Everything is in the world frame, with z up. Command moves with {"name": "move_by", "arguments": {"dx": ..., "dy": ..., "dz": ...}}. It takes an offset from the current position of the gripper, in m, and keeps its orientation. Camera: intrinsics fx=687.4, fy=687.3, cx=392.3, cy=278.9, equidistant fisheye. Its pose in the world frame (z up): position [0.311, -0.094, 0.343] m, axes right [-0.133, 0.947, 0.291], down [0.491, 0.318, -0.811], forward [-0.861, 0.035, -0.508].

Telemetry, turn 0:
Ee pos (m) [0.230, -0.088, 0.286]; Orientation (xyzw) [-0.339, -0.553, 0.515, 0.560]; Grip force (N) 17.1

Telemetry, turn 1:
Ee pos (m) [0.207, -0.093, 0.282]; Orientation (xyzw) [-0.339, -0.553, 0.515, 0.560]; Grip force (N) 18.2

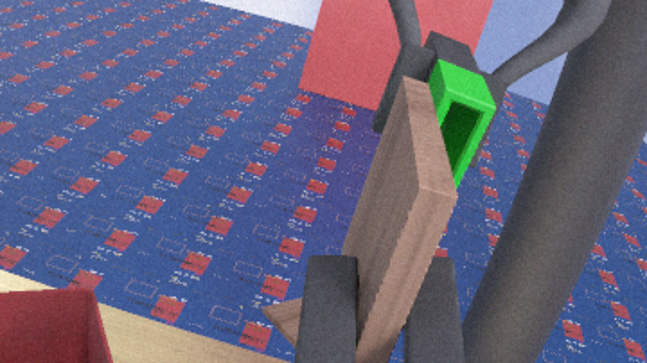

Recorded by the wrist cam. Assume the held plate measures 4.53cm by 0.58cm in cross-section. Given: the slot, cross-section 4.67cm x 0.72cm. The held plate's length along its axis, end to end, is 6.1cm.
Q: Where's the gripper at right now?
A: [0.207, -0.093, 0.282]

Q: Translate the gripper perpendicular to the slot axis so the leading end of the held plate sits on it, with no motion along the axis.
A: {"name": "move_by", "arguments": {"dx": -0.002, "dy": 0.012, "dz": -0.004}}

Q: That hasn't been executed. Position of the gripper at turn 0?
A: [0.230, -0.088, 0.286]
